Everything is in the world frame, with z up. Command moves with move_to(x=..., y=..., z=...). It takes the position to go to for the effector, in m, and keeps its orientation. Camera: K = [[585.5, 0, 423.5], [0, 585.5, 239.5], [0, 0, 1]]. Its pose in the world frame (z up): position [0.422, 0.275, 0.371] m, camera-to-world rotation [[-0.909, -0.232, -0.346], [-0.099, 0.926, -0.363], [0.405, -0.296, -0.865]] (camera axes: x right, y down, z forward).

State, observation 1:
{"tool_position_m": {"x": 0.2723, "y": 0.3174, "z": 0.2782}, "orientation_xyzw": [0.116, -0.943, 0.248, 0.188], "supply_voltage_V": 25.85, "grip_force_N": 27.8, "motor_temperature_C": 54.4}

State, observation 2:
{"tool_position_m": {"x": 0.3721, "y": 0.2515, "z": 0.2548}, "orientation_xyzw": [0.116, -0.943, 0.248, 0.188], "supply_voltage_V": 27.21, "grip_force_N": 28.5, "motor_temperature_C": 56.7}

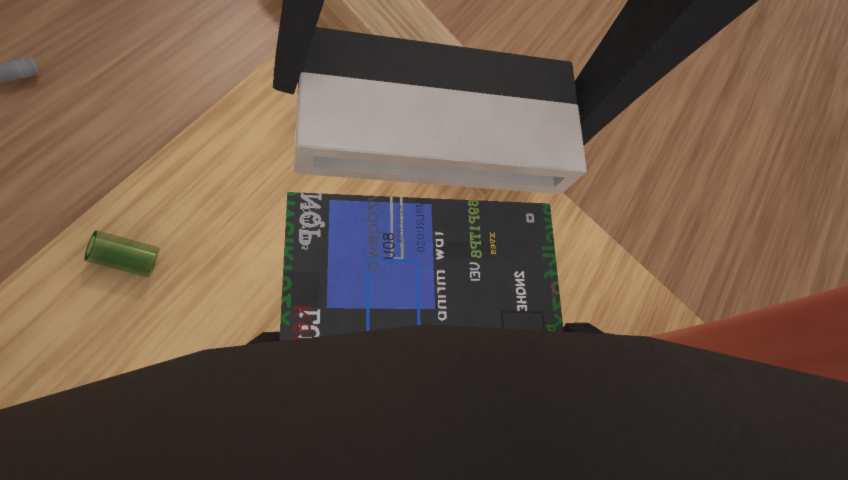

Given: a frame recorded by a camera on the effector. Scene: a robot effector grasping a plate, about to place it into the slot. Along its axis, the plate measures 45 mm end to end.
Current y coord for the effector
0.2515
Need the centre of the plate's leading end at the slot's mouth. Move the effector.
move_to(x=0.3665, y=0.2412, z=0.2519)
